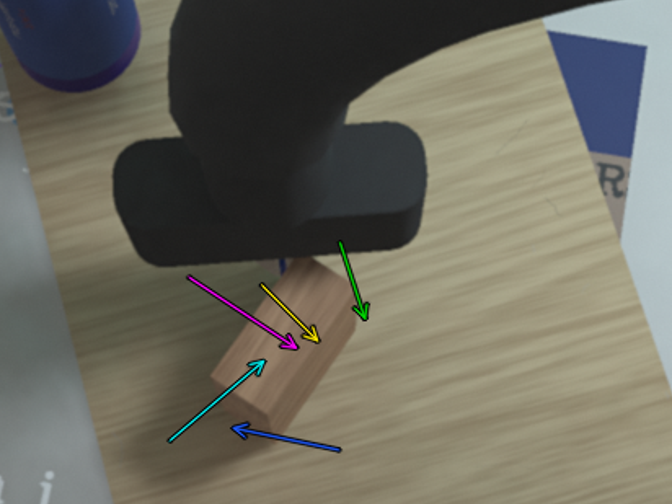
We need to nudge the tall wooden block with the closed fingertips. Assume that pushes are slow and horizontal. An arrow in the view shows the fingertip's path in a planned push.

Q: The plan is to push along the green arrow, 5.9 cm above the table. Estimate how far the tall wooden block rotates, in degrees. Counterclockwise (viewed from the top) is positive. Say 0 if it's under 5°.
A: -25
